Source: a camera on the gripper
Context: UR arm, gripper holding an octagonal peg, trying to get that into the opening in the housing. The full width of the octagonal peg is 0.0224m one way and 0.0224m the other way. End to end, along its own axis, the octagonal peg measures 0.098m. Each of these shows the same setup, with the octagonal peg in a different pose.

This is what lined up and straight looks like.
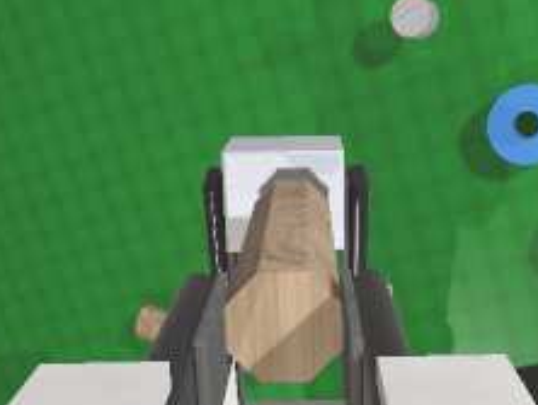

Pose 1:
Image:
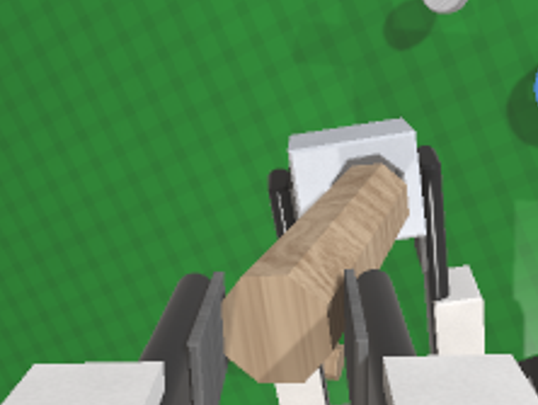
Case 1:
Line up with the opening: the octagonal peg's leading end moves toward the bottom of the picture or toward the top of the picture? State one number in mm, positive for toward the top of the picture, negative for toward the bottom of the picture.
0.0
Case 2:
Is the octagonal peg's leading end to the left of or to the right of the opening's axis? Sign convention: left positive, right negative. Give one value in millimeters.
0.0
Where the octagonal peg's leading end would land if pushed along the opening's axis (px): (368, 194)

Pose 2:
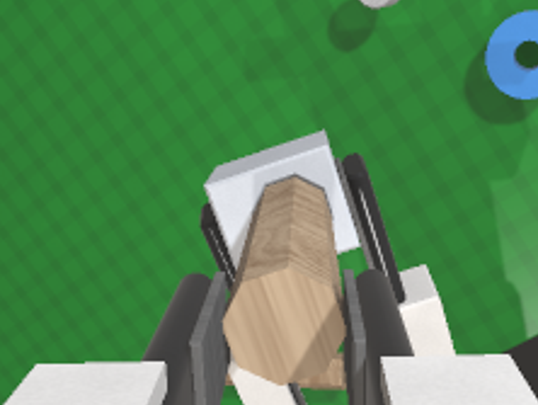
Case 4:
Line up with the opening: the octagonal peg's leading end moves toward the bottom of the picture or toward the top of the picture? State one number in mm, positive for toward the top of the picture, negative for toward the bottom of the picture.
0.0
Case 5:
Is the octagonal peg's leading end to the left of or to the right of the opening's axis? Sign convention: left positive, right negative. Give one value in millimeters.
0.0
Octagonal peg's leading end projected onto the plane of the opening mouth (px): (292, 215)

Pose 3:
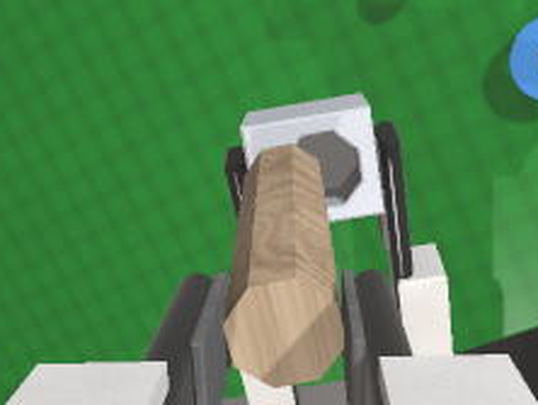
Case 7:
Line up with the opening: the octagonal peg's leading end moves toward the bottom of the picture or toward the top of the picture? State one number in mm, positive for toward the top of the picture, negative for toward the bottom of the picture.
2.0
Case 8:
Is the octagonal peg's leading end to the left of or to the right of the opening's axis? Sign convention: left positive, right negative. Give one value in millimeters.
11.7
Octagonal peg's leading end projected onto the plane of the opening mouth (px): (285, 178)

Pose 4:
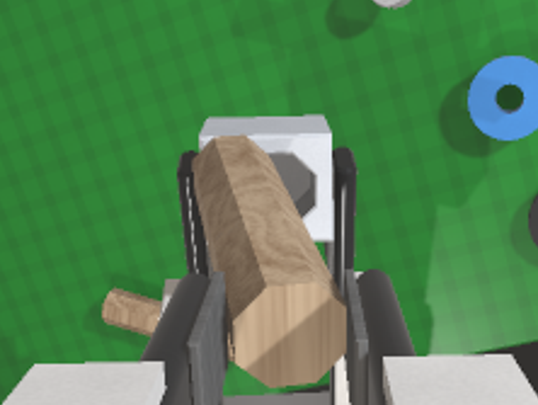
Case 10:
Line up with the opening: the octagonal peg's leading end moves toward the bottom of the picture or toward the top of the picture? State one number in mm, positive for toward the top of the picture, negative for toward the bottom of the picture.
-6.7
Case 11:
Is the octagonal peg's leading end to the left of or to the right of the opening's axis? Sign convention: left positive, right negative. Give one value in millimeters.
13.5
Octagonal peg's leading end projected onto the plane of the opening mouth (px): (232, 170)

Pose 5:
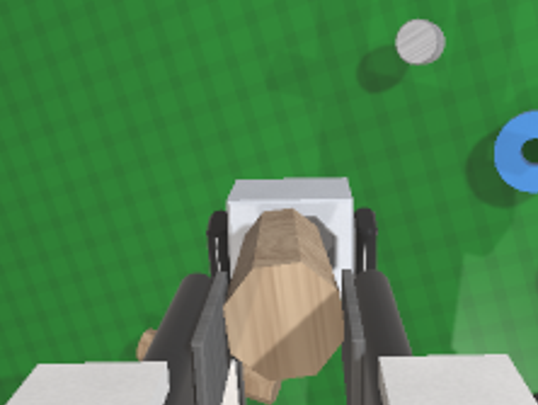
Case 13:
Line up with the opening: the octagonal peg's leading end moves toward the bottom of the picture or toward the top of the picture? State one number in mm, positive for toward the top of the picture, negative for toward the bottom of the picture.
-4.5
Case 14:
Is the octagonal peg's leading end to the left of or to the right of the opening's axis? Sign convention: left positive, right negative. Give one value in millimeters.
5.4
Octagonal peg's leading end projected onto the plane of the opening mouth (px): (283, 239)

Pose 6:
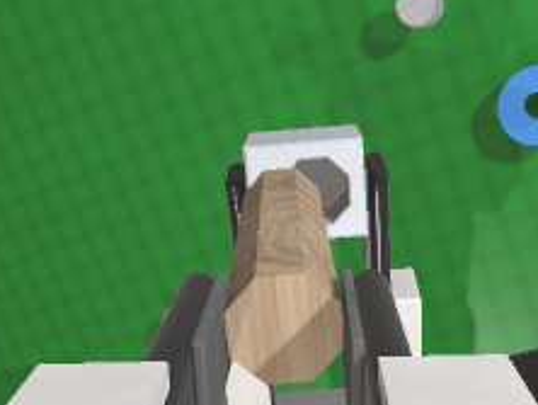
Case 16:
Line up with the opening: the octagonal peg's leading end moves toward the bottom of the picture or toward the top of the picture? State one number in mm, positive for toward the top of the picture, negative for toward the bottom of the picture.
-1.4
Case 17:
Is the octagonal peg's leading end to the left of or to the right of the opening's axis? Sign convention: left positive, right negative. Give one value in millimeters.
10.2
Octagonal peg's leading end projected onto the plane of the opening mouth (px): (285, 188)

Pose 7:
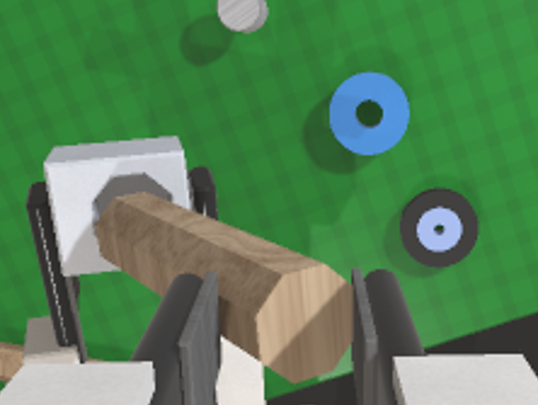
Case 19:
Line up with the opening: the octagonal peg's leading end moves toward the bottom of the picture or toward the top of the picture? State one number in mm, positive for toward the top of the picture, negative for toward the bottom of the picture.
4.3
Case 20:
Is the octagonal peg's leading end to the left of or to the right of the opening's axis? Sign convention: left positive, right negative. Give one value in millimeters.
-0.3
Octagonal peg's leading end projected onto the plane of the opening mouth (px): (135, 229)
